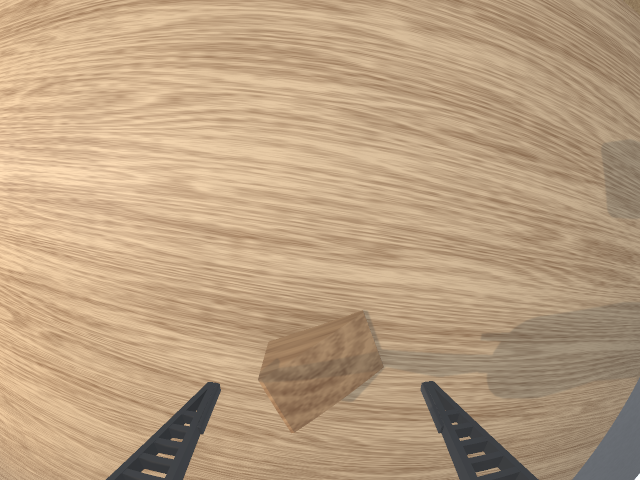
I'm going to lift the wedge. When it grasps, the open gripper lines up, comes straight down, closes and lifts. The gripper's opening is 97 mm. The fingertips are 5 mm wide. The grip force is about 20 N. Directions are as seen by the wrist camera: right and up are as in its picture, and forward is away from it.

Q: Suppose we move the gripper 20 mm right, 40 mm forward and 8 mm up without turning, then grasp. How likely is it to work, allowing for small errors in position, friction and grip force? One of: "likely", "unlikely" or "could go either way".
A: unlikely

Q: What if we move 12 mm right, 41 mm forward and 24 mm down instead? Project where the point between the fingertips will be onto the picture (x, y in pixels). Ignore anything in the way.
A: (340, 396)

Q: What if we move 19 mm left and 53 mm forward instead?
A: (289, 352)

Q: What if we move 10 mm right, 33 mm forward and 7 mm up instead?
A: (338, 354)

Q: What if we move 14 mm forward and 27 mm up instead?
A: (320, 328)

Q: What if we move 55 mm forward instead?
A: (320, 352)

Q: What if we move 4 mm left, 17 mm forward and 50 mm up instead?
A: (313, 283)

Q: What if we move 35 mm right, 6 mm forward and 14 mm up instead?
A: (393, 357)
